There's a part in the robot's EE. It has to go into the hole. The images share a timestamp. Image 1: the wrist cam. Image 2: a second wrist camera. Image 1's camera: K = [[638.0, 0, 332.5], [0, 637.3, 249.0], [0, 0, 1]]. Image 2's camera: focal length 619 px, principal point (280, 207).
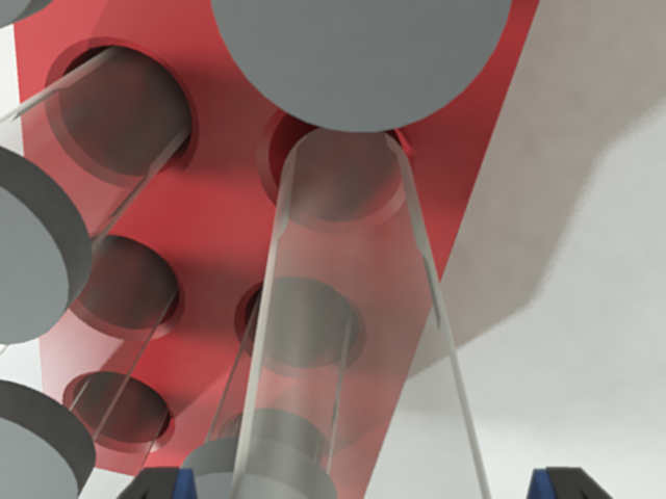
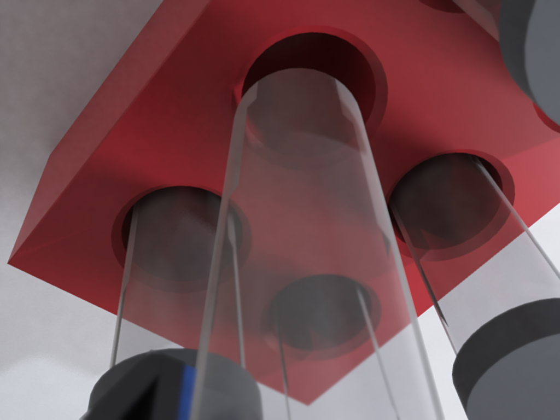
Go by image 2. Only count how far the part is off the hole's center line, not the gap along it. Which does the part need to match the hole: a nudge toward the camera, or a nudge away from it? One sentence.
It needs a nudge away from the camera.

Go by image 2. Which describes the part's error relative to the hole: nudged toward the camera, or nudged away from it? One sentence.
It's nudged toward the camera.

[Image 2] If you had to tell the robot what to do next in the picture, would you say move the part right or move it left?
I'd say move it right.

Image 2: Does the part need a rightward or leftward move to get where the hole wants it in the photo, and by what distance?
Rightward, 3.7 mm

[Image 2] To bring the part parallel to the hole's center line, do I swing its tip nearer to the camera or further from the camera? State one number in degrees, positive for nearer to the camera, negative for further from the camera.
5

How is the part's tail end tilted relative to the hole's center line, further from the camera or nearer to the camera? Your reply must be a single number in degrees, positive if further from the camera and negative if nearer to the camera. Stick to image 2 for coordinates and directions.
-5
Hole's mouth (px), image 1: (334, 166)
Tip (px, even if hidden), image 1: (346, 181)
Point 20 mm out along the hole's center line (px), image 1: (320, 216)
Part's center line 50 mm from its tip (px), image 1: (354, 373)
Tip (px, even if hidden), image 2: (297, 127)
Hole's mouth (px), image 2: (310, 103)
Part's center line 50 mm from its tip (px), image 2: (307, 309)
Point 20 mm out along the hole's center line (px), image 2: (327, 153)
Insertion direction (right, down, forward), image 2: [-0.11, -0.57, 0.81]
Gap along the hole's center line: 10.2 mm
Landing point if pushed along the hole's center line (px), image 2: (290, 103)
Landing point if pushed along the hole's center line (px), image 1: (351, 158)

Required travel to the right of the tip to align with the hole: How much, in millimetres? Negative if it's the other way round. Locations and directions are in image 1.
-2.9

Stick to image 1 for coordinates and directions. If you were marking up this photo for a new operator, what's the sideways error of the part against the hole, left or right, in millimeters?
Right, 2.9 mm

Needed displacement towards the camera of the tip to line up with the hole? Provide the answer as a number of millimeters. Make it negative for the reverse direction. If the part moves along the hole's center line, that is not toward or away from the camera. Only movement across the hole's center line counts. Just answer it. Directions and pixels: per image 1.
-2.6
